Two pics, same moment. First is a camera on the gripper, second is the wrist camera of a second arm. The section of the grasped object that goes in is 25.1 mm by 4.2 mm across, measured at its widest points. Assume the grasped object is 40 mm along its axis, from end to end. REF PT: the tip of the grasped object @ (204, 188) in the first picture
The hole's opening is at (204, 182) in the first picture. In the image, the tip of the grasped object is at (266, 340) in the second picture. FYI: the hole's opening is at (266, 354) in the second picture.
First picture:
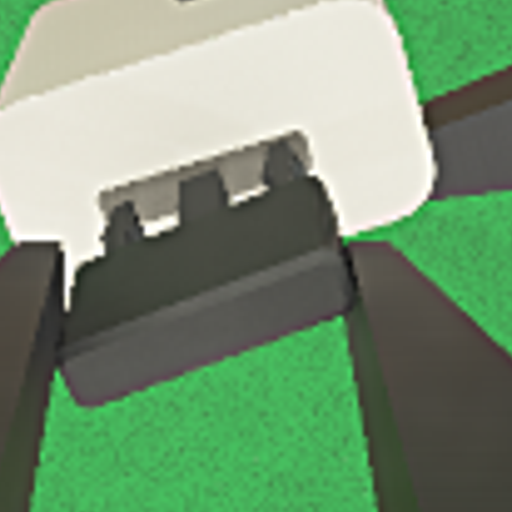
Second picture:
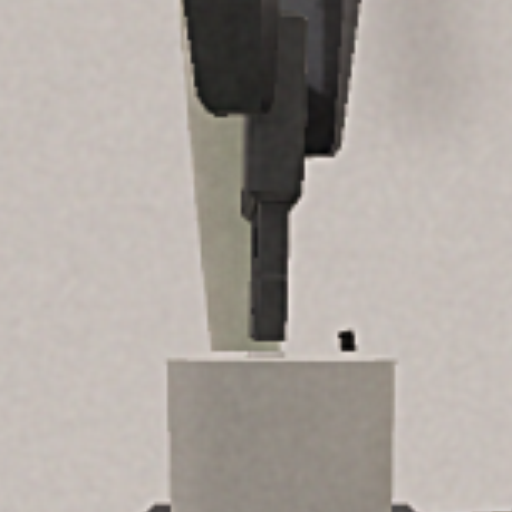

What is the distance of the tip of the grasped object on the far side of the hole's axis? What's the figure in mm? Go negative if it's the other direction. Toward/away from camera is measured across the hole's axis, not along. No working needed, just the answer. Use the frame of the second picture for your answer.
0.0
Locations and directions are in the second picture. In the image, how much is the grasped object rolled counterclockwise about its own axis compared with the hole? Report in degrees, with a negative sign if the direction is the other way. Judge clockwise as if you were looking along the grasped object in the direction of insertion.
+4
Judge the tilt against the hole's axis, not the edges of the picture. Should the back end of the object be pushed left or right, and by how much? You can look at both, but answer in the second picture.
Left, 2°
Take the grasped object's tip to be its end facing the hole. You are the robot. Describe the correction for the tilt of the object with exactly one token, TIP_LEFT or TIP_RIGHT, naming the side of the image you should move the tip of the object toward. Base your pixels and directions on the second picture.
TIP_RIGHT
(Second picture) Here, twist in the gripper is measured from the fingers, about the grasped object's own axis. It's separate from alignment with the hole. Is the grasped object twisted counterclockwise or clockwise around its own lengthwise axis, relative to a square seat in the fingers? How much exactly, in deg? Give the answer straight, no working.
Counterclockwise, 23°
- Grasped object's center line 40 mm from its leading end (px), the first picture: (204, 334)
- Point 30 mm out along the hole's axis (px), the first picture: (204, 290)
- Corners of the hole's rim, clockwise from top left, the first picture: (93, 193), (303, 127), (317, 171), (109, 234)
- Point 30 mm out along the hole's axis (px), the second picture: (265, 136)
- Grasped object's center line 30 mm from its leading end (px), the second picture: (271, 120)
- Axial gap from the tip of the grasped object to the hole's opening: 2.1 mm
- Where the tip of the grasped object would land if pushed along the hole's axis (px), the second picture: (266, 354)
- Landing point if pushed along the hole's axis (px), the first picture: (205, 182)
